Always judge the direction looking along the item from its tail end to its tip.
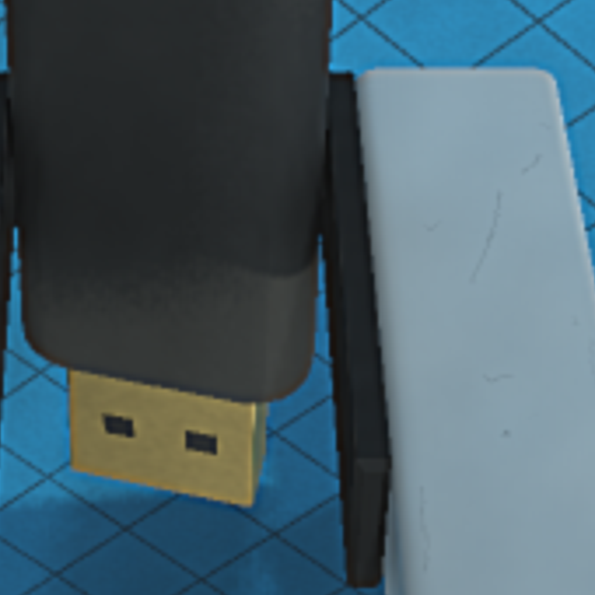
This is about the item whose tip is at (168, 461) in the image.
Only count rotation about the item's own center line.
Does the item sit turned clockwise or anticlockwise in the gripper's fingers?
clockwise

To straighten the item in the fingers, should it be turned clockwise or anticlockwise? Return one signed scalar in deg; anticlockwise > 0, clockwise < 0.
13
